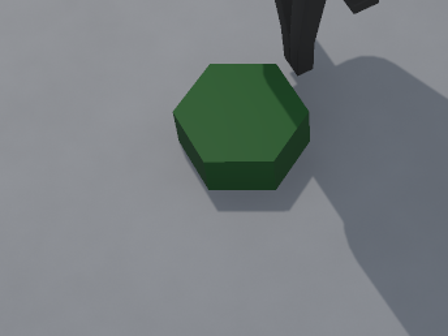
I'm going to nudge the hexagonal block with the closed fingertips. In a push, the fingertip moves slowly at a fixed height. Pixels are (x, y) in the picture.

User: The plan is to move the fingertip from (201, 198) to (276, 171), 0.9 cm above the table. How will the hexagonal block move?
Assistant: It slides, and turns counterclockwise by about 40° (seen from above).
